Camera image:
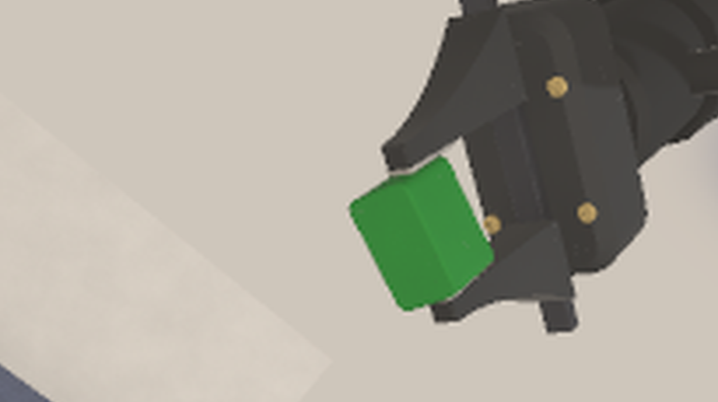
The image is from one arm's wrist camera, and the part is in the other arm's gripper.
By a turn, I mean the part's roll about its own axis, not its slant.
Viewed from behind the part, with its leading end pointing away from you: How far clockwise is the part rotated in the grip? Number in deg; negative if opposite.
+11.7
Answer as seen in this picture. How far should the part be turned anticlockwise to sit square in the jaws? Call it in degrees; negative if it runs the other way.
-11.7
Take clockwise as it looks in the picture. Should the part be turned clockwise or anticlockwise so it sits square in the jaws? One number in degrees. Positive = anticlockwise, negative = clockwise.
-11.7
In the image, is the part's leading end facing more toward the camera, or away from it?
Toward
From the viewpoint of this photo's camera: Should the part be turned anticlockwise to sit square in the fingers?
No
